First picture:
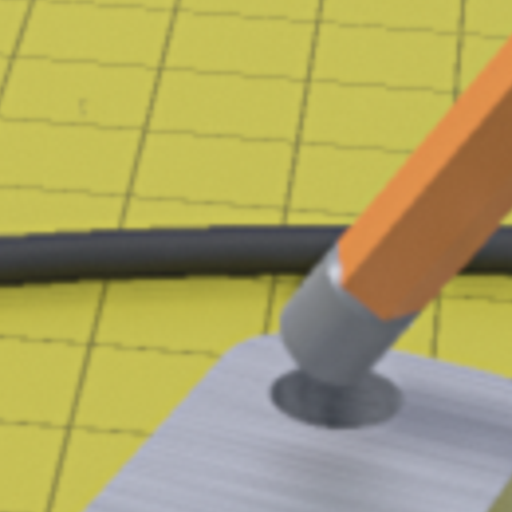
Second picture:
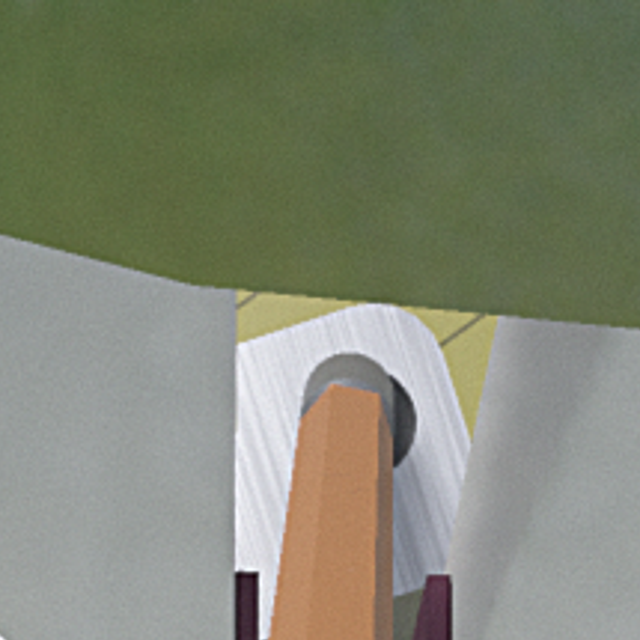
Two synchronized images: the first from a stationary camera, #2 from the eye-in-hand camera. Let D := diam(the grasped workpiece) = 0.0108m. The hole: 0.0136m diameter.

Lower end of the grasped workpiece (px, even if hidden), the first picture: (323, 343)
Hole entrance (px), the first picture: (336, 396)
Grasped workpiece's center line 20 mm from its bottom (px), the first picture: (414, 237)
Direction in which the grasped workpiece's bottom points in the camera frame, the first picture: [-0.45, 0.61, 0.65]
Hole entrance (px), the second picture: (360, 422)
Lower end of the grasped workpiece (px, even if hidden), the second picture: (348, 398)
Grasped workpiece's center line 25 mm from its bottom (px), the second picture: (344, 464)
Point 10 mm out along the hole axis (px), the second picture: (367, 393)
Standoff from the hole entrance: 6.4 mm
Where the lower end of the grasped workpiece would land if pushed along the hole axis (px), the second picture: (345, 417)
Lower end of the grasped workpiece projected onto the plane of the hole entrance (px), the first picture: (319, 400)

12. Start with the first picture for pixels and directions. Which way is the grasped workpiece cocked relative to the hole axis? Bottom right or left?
Left

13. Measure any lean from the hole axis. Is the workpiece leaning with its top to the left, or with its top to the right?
Top to the right

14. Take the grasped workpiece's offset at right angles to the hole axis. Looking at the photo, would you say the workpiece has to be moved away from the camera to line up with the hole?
Yes

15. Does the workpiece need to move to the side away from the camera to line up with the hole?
Yes

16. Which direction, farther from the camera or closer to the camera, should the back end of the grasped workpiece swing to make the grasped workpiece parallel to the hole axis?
Farther

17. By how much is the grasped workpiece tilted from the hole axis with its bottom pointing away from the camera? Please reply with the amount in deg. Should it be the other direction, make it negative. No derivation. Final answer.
26

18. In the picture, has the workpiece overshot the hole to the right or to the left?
It has overshot to the left.

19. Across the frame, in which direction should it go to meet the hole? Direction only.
right

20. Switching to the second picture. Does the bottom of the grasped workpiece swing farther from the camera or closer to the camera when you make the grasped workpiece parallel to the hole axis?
Closer

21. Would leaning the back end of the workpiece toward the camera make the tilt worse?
Yes
